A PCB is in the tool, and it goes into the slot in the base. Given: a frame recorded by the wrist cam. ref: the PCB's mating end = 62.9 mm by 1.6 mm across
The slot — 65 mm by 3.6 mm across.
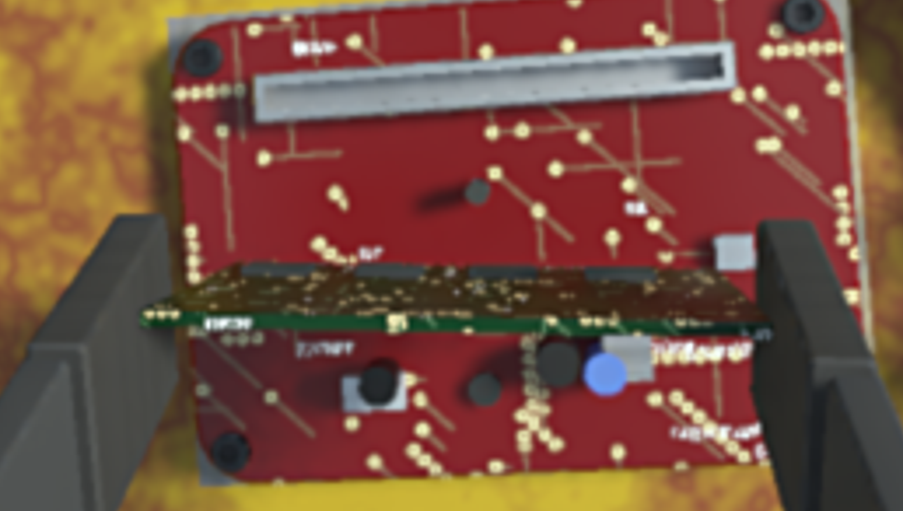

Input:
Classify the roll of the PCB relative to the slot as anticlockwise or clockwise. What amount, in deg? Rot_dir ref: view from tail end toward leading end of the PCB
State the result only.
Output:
clockwise, 4°
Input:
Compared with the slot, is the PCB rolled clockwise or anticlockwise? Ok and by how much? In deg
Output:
clockwise, 4°
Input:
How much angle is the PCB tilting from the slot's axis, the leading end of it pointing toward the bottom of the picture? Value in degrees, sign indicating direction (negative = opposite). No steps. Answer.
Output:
1
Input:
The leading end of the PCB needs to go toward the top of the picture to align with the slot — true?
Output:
yes
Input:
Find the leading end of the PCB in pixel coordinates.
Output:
(472, 270)
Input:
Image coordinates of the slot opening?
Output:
(490, 82)
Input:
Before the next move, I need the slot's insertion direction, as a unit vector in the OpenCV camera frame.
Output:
[0.12, 0.00, 0.99]
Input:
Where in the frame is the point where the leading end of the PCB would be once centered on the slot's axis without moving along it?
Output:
(486, 83)
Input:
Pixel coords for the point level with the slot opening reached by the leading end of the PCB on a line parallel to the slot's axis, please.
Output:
(476, 256)
